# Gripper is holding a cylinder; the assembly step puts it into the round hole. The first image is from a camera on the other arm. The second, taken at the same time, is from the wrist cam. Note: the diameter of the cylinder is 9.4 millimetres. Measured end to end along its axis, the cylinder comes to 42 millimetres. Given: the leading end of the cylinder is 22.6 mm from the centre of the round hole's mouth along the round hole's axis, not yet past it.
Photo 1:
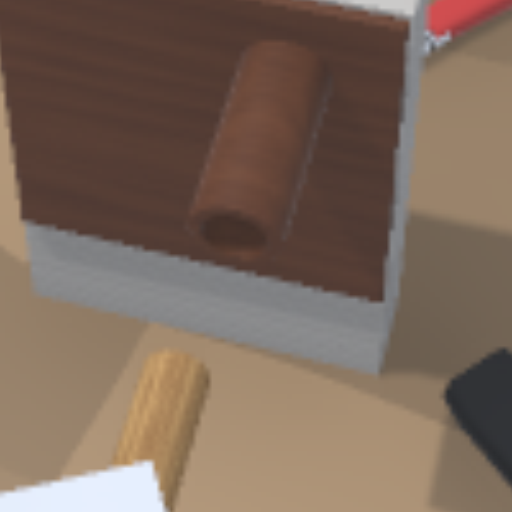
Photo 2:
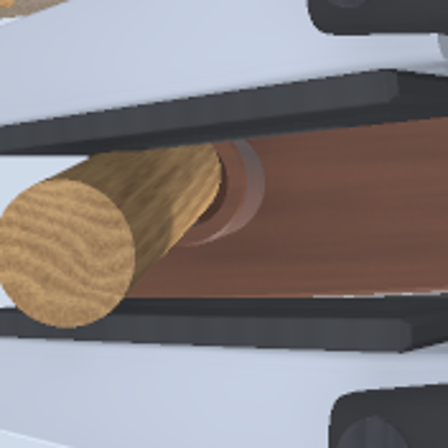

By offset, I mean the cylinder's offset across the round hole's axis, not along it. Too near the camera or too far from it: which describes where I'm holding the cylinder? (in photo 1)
Too far from it.

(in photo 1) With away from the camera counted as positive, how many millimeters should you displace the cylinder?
-1.1 mm

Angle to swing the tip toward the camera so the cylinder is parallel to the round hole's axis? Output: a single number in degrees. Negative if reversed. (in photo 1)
+8

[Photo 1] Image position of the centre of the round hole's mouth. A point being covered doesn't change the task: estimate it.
(234, 236)

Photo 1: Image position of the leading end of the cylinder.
(177, 372)

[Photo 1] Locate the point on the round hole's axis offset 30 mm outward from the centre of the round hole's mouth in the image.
(176, 421)

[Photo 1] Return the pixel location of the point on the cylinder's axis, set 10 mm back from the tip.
(158, 433)

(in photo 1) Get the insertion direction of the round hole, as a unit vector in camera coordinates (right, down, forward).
[0.27, -0.70, 0.66]

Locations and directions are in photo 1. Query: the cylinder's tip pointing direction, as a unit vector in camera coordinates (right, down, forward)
[0.24, -0.61, 0.75]

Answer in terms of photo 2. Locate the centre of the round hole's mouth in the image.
(184, 182)

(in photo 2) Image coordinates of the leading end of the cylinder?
(172, 172)

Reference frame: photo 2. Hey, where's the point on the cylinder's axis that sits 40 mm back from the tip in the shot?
(70, 248)

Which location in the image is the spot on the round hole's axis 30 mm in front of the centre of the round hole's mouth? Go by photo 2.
(140, 181)

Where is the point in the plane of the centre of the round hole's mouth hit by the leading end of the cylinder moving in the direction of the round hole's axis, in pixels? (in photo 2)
(200, 174)

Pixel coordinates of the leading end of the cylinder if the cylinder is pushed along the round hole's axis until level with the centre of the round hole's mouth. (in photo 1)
(221, 236)

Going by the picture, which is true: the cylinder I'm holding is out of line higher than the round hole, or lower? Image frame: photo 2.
higher

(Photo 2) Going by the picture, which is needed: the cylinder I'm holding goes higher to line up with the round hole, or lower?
lower
